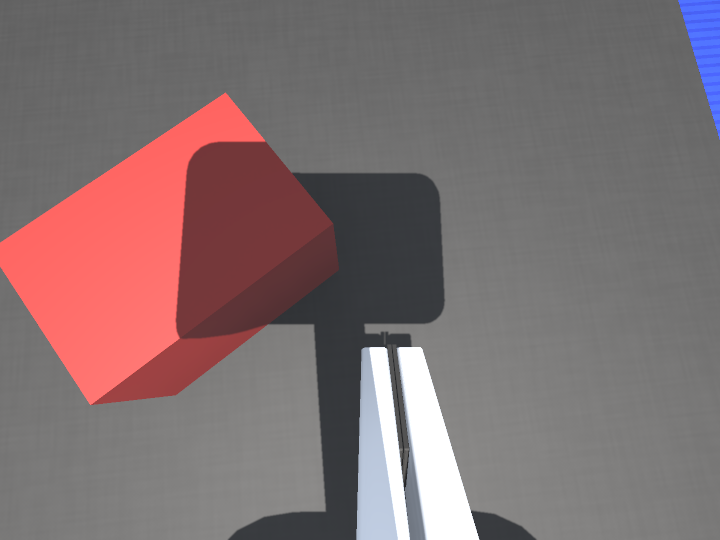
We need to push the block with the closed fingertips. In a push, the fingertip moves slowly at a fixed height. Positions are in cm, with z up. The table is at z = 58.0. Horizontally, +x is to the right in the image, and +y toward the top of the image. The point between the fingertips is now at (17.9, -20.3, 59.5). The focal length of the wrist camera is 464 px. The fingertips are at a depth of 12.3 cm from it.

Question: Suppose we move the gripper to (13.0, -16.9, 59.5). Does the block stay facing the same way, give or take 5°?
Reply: No.
